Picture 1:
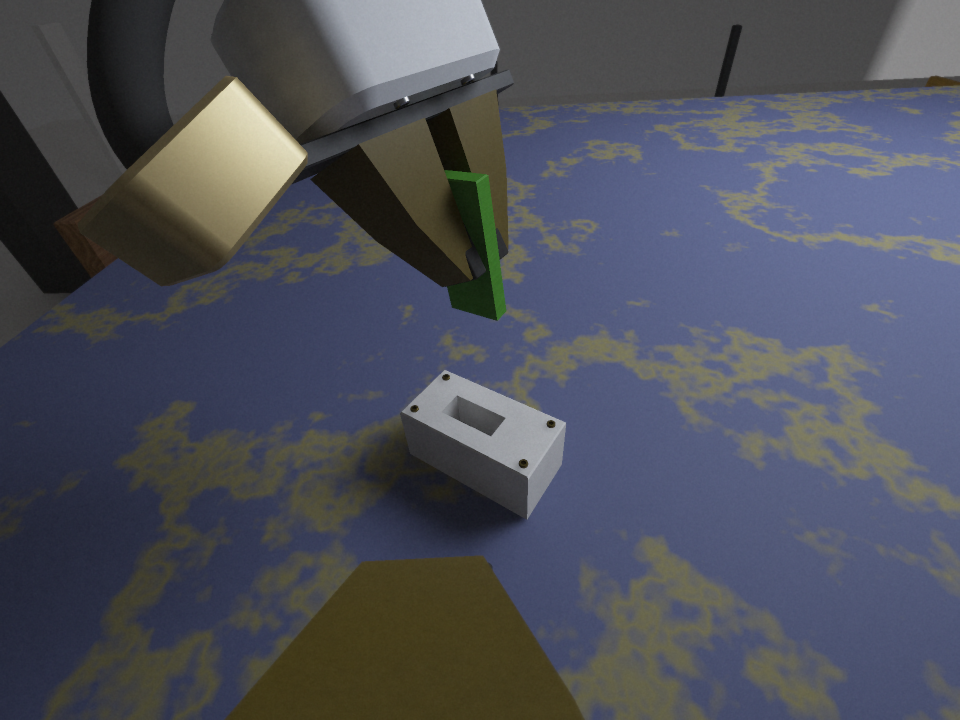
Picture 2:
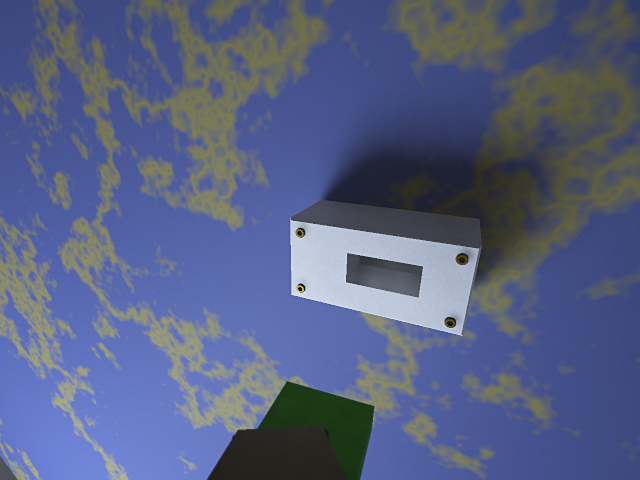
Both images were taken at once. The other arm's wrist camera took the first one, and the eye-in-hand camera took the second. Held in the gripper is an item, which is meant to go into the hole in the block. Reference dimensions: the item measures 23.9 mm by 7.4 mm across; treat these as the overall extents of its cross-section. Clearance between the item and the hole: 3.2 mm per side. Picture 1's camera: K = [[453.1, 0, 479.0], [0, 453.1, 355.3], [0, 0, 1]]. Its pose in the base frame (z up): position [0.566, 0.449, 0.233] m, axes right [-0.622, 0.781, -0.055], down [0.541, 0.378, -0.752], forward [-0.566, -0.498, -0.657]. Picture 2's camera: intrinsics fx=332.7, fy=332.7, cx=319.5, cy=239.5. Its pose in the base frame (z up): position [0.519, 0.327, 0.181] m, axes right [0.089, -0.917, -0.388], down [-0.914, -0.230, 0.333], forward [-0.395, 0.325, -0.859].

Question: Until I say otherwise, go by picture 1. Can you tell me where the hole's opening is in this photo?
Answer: [473, 414]
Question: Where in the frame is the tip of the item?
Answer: [478, 310]
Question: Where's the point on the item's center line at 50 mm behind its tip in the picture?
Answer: [458, 199]
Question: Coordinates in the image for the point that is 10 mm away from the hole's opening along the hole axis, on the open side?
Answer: [471, 401]
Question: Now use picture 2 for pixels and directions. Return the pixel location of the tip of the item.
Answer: [328, 402]
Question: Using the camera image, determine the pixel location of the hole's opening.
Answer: [382, 274]
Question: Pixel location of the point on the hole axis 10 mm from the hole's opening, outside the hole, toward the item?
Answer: [376, 286]
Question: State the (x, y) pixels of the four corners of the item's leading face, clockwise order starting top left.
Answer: [289, 381], [372, 405], [370, 425], [289, 400]
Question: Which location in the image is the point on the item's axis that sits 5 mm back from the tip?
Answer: [322, 417]
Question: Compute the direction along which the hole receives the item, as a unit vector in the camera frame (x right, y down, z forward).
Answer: [0.39, -0.33, 0.86]
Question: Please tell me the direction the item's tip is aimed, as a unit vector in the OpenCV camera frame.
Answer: [0.33, -0.28, 0.90]
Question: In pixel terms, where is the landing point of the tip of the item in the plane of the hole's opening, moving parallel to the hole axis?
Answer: [379, 297]
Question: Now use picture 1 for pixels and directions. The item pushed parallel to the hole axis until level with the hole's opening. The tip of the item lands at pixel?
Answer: [485, 401]
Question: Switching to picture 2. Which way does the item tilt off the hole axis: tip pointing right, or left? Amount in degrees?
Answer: Left, 2 degrees
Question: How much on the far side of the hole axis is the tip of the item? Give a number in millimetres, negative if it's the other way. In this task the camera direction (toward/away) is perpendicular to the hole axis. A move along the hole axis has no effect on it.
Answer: 10
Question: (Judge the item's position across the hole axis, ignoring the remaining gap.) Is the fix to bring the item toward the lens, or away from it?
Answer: Toward the lens, 10 mm.
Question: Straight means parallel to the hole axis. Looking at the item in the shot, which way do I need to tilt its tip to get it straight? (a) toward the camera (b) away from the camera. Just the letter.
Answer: a
